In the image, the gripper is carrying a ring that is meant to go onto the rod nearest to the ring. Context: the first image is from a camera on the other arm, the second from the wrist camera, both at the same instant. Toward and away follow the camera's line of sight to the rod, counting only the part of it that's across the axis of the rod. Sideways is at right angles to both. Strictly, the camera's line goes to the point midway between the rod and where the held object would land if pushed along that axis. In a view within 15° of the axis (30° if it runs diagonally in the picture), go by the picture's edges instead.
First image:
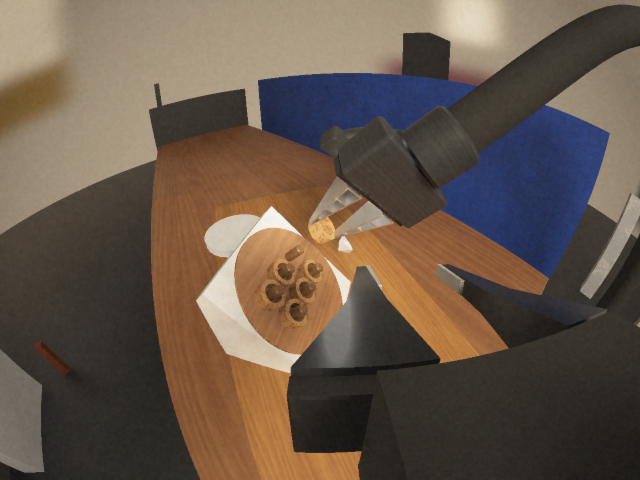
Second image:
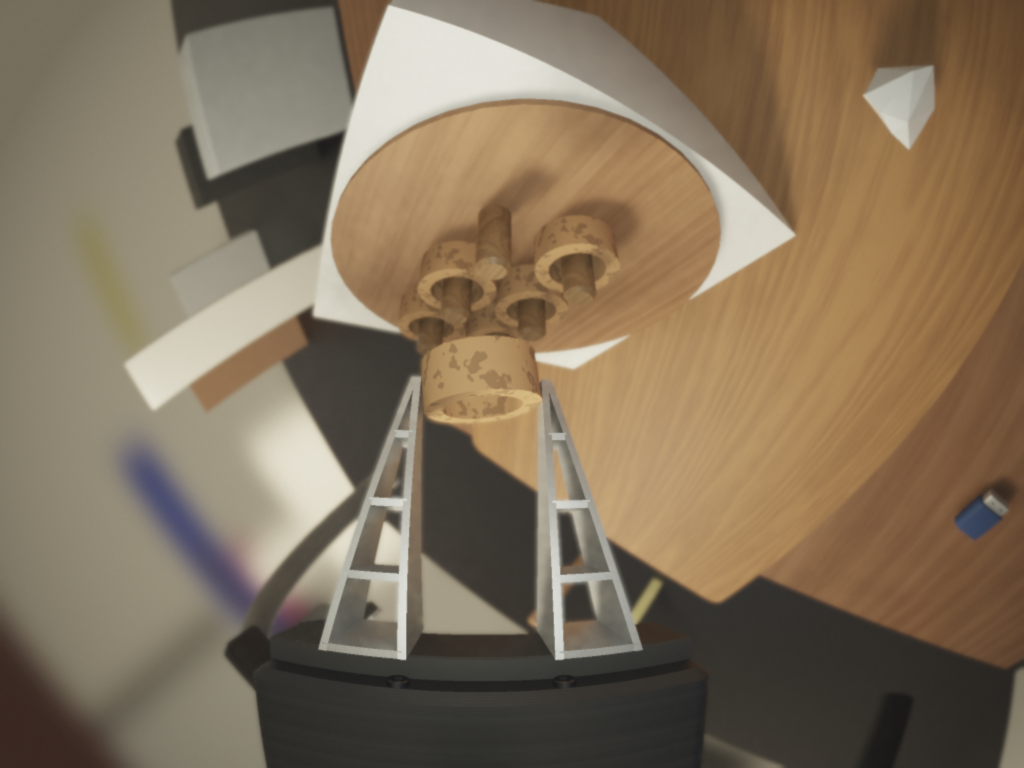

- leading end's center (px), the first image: (317, 231)
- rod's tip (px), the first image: (301, 248)
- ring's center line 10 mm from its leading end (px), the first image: (324, 227)
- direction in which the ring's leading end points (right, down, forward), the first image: [-0.77, 0.39, 0.51]
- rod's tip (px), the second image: (493, 272)
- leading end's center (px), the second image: (478, 360)
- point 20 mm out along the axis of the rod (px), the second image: (491, 330)
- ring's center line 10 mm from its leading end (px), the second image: (481, 396)
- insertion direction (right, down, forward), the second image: [-0.01, -0.94, 0.34]
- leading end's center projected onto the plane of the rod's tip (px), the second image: (481, 264)
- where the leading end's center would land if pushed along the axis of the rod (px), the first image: (298, 244)
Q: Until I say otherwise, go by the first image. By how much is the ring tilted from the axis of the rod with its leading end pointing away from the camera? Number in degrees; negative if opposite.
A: -3
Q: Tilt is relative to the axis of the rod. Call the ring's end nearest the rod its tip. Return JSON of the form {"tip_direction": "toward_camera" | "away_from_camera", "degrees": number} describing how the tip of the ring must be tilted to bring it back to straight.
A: {"tip_direction": "away_from_camera", "degrees": 3}
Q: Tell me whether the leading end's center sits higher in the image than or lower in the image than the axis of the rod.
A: higher
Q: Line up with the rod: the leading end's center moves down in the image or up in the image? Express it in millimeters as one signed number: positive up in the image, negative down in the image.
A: -5.0
